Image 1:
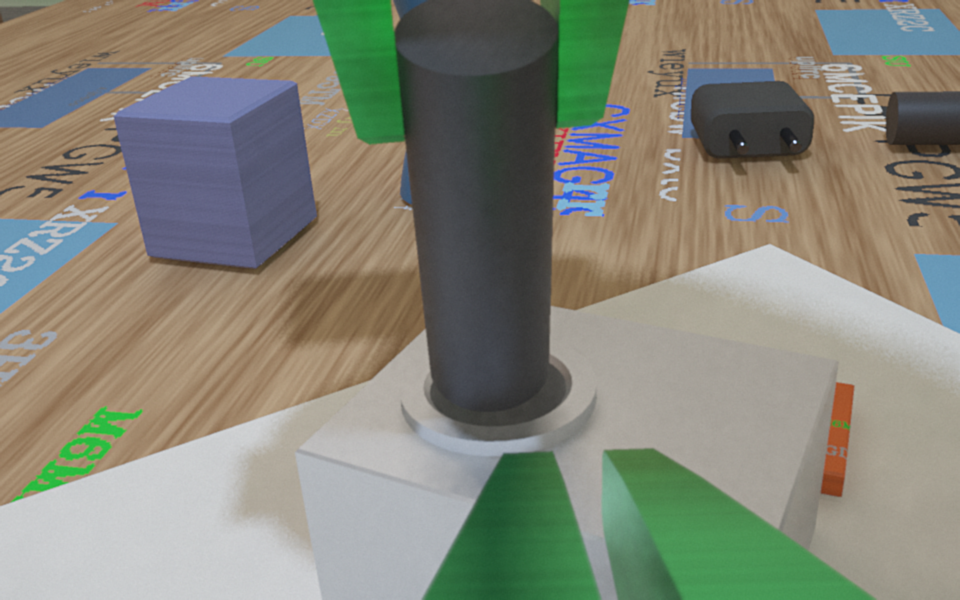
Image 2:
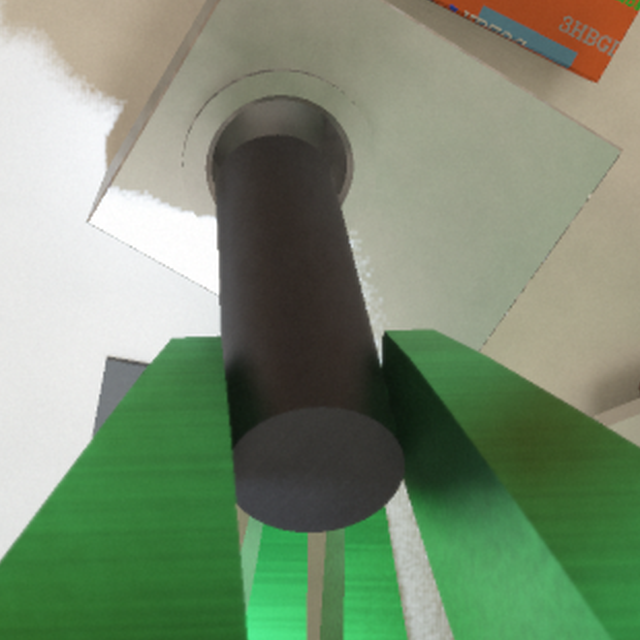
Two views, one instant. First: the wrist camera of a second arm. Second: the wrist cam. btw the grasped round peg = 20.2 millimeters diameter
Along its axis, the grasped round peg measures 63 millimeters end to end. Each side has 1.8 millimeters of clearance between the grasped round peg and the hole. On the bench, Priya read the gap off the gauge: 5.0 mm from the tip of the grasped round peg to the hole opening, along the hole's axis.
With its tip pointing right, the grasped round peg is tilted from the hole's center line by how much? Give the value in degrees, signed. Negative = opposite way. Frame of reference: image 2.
0
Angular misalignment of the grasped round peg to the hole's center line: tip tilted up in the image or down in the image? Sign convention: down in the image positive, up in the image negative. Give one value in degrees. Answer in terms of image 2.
-17
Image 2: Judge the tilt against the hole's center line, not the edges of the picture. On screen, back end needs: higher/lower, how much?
Higher, 17°
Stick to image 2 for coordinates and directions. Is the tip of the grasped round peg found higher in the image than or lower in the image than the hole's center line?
Lower
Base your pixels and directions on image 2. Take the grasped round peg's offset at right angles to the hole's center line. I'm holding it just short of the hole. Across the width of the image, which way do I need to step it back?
To the right.
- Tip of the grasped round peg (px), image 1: (489, 364)
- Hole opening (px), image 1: (497, 382)
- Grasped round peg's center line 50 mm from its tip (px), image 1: (479, 116)
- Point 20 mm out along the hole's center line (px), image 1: (491, 280)
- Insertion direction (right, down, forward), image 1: [0.06, 0.88, 0.47]
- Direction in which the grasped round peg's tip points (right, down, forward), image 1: [0.03, 0.70, 0.71]
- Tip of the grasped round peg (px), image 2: (274, 187)
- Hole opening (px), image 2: (279, 168)
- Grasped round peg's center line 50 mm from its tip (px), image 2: (303, 394)
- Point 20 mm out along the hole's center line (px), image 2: (291, 198)
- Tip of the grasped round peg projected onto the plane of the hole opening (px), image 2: (272, 180)
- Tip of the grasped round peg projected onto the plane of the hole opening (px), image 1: (490, 389)
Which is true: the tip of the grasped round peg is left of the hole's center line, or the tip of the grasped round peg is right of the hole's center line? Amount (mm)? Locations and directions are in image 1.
Left, 1.2 mm
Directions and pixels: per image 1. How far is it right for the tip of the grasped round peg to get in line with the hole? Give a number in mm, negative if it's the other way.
1.2
